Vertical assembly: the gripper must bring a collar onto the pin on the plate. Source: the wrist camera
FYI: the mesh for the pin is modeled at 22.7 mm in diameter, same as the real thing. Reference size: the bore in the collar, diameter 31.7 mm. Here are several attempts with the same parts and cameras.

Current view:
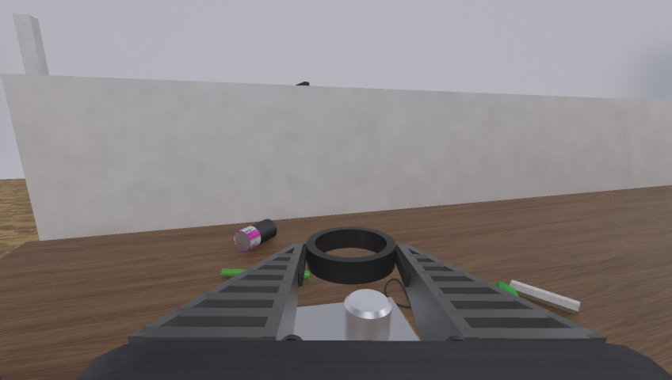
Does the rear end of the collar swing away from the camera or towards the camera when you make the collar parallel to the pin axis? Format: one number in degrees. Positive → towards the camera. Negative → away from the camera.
+1

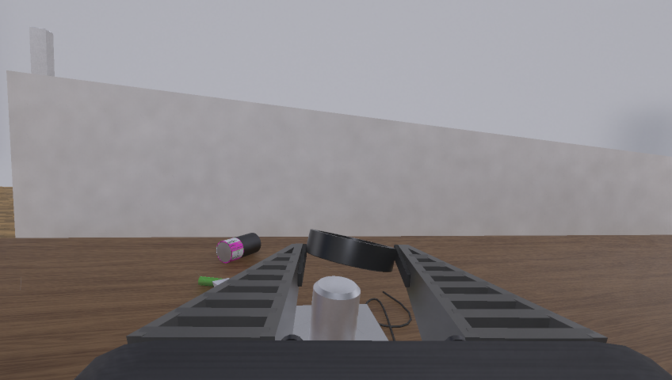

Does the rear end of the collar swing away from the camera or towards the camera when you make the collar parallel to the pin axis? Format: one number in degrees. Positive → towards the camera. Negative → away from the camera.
+15

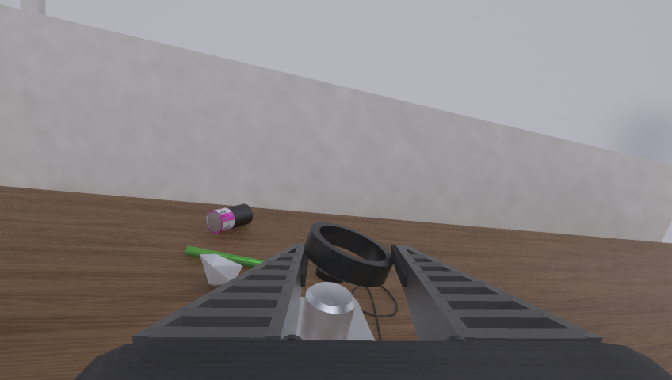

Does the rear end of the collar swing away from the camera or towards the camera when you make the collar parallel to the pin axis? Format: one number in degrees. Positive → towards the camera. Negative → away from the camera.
+4

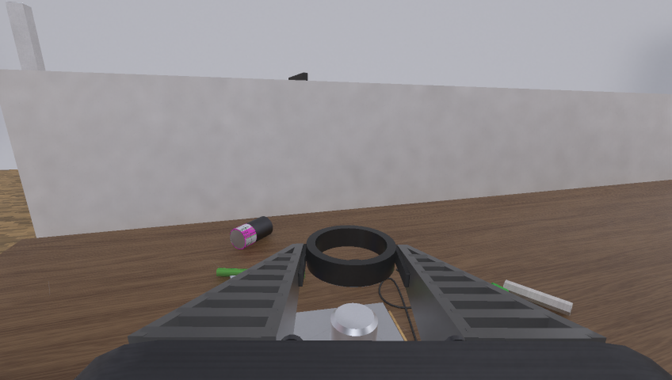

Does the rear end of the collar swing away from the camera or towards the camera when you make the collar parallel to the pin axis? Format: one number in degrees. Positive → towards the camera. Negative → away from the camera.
0

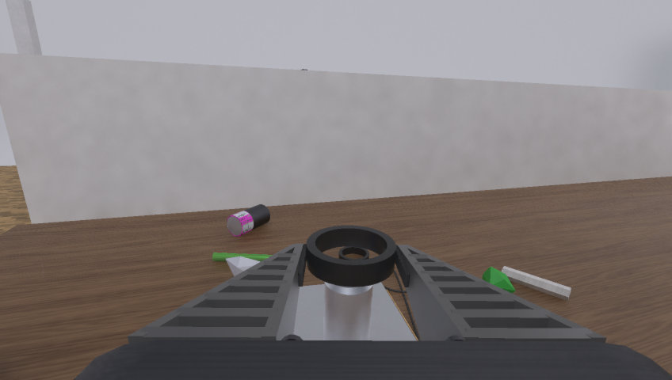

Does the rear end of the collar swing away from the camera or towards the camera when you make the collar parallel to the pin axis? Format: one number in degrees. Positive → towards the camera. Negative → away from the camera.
0

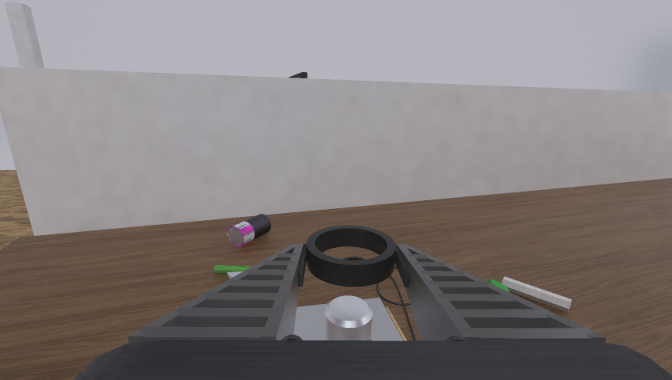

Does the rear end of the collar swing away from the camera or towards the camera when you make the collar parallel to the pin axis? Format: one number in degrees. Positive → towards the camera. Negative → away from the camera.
0
